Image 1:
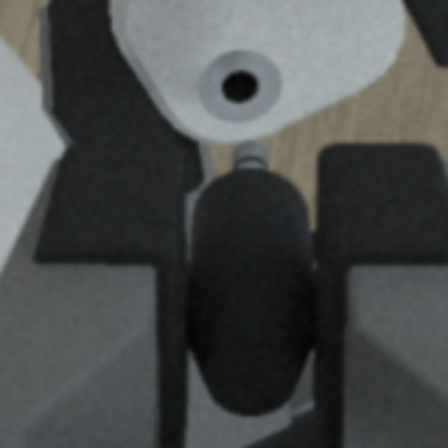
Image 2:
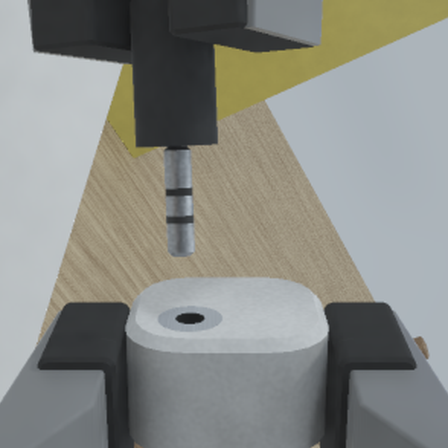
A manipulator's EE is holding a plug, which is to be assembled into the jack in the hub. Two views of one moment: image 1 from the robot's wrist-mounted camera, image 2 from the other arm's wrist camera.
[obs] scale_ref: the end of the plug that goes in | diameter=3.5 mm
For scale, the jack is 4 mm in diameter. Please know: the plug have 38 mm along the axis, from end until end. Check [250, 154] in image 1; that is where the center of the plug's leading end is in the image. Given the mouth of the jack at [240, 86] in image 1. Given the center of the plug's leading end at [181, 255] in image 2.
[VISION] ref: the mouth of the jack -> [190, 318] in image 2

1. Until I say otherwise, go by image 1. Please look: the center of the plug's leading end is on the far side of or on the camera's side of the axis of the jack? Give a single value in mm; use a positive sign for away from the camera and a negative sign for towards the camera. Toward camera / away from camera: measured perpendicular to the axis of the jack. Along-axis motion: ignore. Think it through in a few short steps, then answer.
Image 1: leading end at [250, 154], jack at [240, 86]
Image 2: leading end at [181, 255], jack at [190, 318]
Let g be the gap along the axis, d the offset away from image 1's camera, and s the offset to the right in image 1
s ≈ -0.4 mm
In image 1 it looks 6.6 mm out along the axis: 0.53 g + 0.85 d = 6.6
In image 2 it looks 8.0 mm out along the axis: 0.92 g - 0.37 d - 0.13 s = 8.0
Solving: g = 9.4 mm, d = 1.9 mm
Answer: 1.9
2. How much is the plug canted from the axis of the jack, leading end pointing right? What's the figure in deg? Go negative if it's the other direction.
5
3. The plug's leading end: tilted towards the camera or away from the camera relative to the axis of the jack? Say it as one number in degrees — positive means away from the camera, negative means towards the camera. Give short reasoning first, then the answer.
Leading end at [250, 154]
30 mm back along its center line: [250, 316]
If it were straight, that would be at [296, 362]
The difference has a component of 49.8 px towards the camera
At about 9.71 px/mm, that's 49.8 / 9.71 = 5.1 mm
Its back end leans asin(5.1 / 30) = 10° that way, so its leading end points away from the camera
Answer: 10
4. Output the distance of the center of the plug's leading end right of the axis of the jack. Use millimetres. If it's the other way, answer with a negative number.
-0.4
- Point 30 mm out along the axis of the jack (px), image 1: [280, 269]
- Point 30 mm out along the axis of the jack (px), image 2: [187, 92]
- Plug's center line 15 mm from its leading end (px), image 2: [176, 138]
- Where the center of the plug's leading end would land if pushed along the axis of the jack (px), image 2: [182, 323]
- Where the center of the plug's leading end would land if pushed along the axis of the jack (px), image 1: [240, 103]
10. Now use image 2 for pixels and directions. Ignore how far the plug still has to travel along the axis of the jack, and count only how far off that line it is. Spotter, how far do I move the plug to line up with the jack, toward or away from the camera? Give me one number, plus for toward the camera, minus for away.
-1.7 mm
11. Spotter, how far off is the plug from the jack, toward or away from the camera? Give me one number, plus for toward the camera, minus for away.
+1.7 mm
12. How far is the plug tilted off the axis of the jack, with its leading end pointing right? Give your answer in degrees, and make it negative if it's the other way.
2
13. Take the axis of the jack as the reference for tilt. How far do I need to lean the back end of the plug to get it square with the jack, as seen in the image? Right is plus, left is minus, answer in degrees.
2°
